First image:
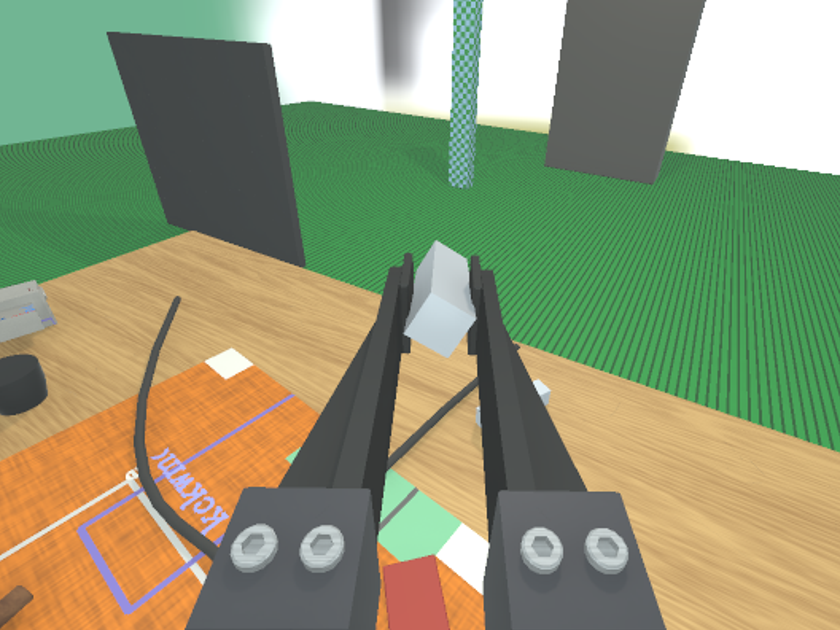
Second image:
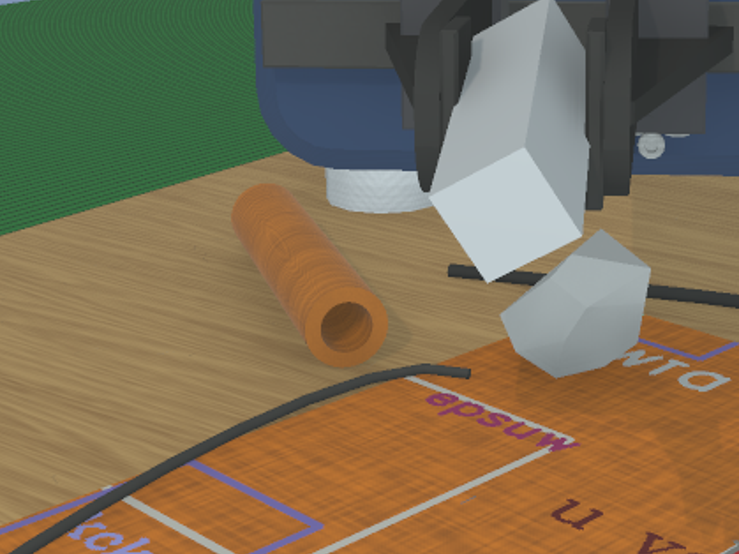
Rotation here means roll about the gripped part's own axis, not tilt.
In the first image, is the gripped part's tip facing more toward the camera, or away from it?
away

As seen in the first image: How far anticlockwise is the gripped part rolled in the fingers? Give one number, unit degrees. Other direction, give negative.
-30

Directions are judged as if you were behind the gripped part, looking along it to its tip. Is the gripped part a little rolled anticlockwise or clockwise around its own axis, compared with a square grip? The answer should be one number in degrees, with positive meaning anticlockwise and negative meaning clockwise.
-30
